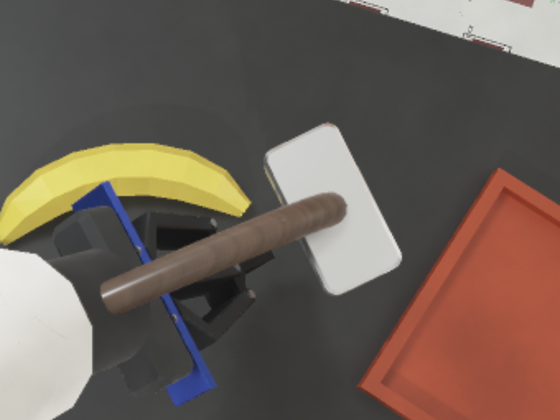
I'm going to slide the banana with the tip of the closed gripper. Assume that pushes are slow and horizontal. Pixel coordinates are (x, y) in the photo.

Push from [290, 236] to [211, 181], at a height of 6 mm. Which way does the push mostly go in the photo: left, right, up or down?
left

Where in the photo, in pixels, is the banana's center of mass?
[117, 182]

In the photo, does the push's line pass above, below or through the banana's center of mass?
Above it

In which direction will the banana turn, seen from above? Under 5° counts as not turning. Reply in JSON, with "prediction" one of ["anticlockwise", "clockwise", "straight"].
{"prediction": "anticlockwise"}
